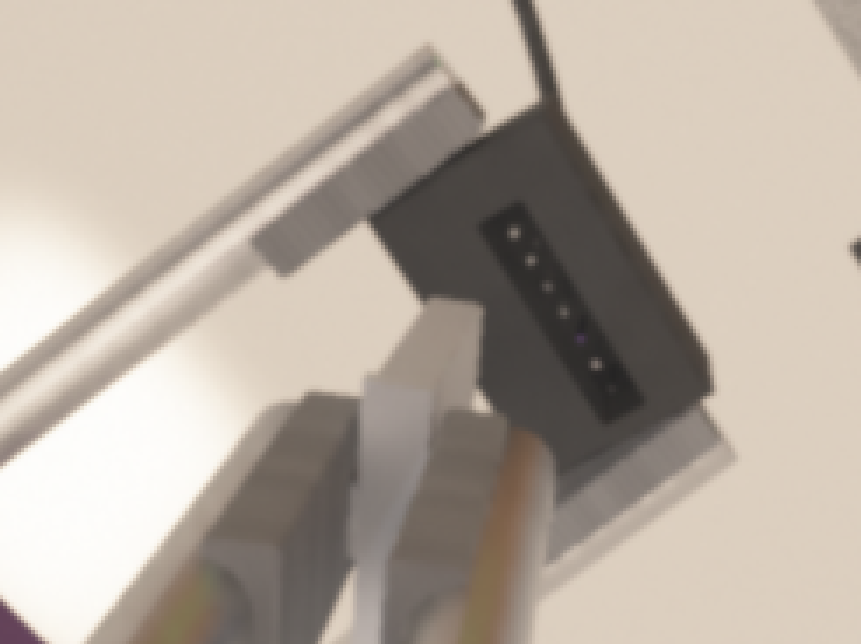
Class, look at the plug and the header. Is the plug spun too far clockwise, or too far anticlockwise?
clockwise

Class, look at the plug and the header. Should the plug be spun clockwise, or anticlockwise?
anticlockwise

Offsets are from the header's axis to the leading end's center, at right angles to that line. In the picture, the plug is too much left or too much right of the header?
Too much left

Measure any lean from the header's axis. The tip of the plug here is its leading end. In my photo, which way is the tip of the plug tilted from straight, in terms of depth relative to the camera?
Toward the camera

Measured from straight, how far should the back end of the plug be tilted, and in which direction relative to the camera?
4°, toward the camera

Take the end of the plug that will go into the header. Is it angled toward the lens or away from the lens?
Toward the lens

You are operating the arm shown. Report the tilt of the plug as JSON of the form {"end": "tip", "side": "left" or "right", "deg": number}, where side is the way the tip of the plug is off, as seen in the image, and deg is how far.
{"end": "tip", "side": "right", "deg": 3}

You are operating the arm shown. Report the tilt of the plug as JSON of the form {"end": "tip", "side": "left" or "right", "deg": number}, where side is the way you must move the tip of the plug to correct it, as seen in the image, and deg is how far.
{"end": "tip", "side": "left", "deg": 3}

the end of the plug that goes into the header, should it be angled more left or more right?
left

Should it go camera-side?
Yes.

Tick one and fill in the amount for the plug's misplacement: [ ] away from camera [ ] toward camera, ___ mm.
Away from camera, 13.4 mm
